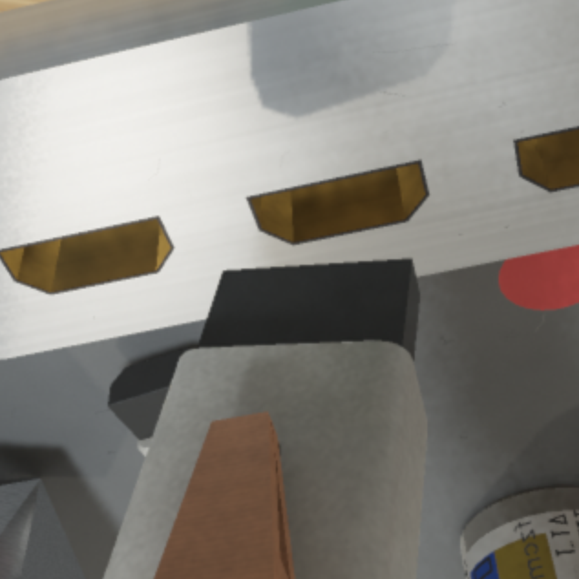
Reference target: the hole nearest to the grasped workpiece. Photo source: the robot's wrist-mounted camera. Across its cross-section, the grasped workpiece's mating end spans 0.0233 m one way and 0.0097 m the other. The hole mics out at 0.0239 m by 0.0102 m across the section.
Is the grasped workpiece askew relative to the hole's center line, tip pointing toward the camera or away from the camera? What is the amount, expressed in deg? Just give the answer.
Away, 6°
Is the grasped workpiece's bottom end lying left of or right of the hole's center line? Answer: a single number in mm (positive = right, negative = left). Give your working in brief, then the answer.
Tip at [324, 292], hole at [341, 206]
Gap along the axis ≈ 21.1 mm
Pushed straight in, it lands at [314, 175]
Its miss has a component of 23.6 px left
Scale that way ≈ 7.17 px/mm
Offset = 23.6 / 7.17 = 3.3 mm
Final answer: -3.3
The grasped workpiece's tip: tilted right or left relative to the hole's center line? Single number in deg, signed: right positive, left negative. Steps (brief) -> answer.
Tip at [324, 292]
20 mm back along its center line: [296, 425]
If it were straight, that would be at [335, 436]
The difference has a component of 37.4 px left
At about 9.44 px/mm, that's 37.4 / 9.44 = 4.0 mm
Its tail end leans asin(4.0 / 20) = 12° that way, so its tip points right
Final answer: 12
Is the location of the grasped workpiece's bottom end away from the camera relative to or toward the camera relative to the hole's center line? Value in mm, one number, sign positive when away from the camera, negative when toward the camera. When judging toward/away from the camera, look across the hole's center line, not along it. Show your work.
Tip at [324, 292], hole at [341, 206]
Gap along the axis ≈ 21.1 mm
Pushed straight in, it lands at [314, 175]
Its miss has a component of 33.4 px toward the camera
Scale that way ≈ 5.21 px/mm
Offset = 33.4 / 5.21 = 6.4 mm
Final answer: -6.4
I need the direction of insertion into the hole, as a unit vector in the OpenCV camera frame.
[-0.04, -0.63, 0.78]
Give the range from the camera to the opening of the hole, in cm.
14.5 cm
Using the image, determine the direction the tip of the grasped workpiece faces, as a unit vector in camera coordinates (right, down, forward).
[0.16, -0.55, 0.82]
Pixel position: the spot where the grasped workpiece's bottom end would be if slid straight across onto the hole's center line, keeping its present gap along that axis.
[353, 324]
